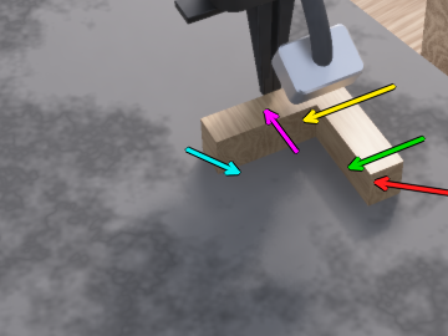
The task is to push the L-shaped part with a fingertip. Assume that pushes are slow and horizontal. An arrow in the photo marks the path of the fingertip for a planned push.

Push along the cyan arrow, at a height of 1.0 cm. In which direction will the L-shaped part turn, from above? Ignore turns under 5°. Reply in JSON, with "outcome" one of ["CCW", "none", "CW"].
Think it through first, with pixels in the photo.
The push goes from [187, 149] to [237, 172].
In the photo, it goes mostly right.
The center of mass is at [309, 132]. Projected to the push's height, it's at [309, 139].
The push's line passes below the center of mass.
Pushing right, below the center of mass, turns it counterclockwise.
Answer: {"outcome": "CCW"}
